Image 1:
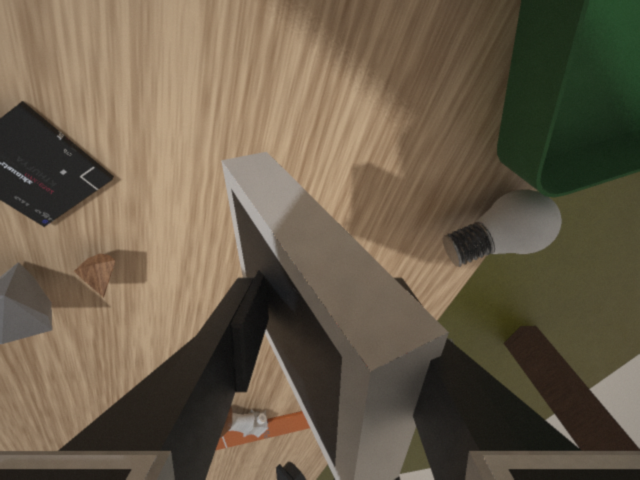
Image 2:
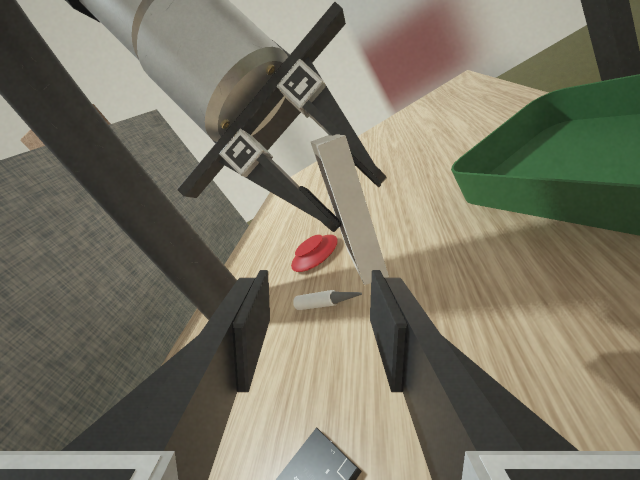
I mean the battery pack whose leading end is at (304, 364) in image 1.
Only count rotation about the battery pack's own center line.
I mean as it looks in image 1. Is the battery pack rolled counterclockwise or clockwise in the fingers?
counterclockwise

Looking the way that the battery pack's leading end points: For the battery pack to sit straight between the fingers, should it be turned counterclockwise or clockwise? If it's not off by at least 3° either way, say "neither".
clockwise
